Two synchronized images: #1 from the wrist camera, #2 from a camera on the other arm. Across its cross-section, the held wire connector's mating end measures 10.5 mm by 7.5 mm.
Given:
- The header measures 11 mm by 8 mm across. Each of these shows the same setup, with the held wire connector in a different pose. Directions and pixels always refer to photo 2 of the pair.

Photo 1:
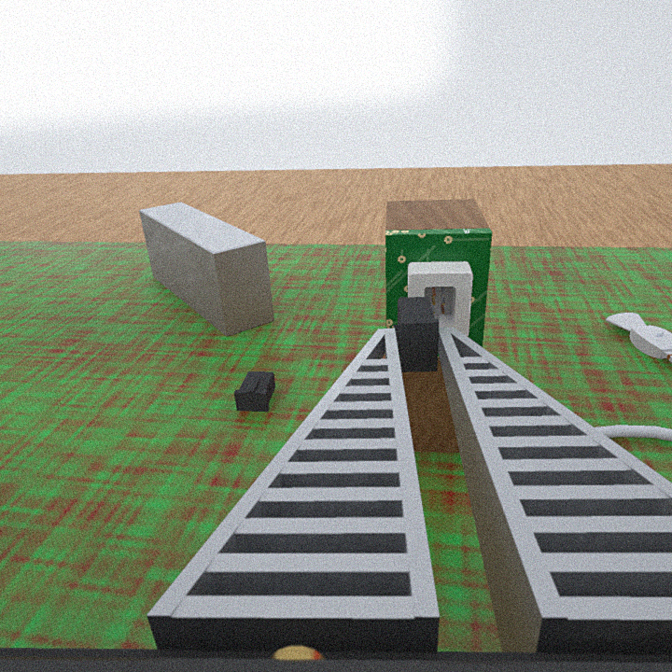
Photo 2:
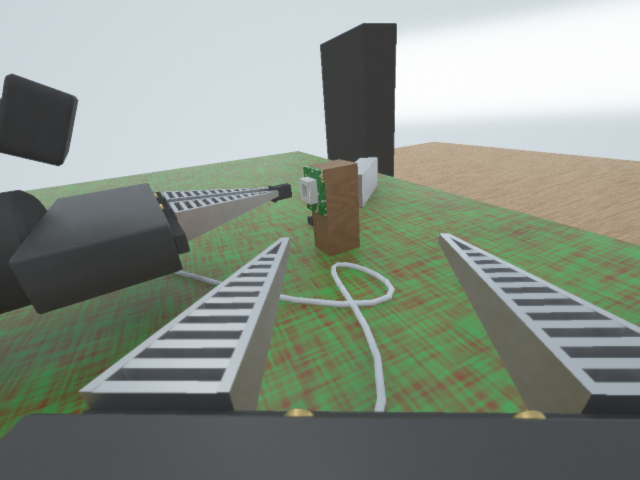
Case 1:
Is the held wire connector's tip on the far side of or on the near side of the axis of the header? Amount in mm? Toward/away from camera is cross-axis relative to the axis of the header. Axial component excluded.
far side, 6.2 mm

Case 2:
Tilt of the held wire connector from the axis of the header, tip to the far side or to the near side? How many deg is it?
far side, 3°

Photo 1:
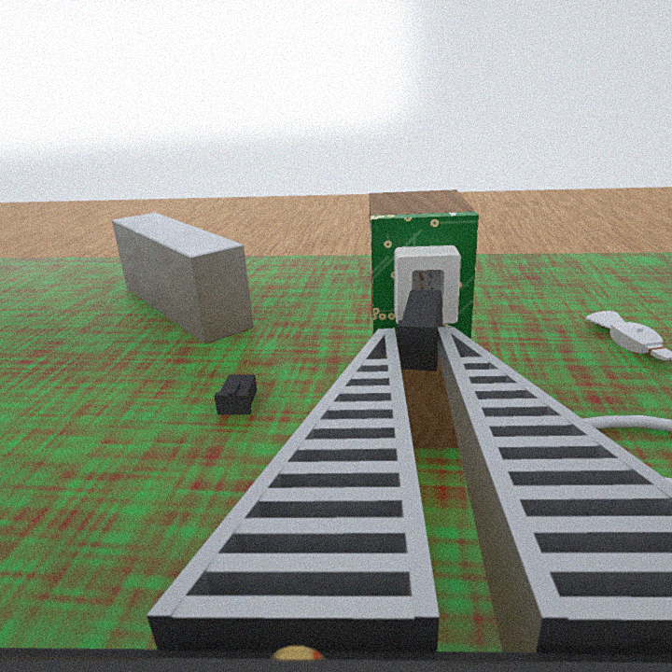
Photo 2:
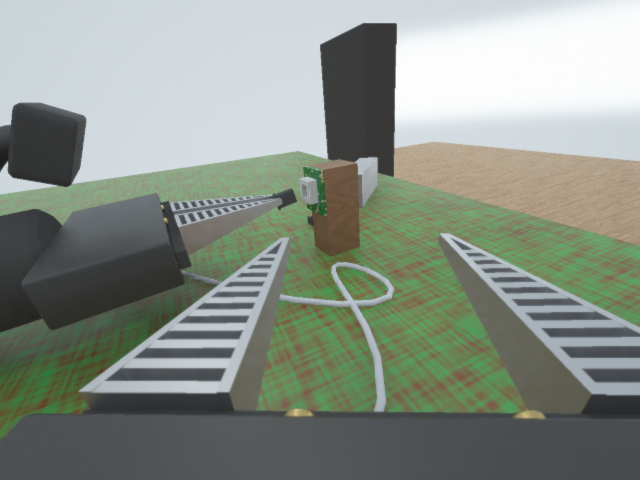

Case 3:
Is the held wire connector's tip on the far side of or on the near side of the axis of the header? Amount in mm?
far side, 1.4 mm

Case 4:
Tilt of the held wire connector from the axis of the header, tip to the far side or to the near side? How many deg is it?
near side, 16°
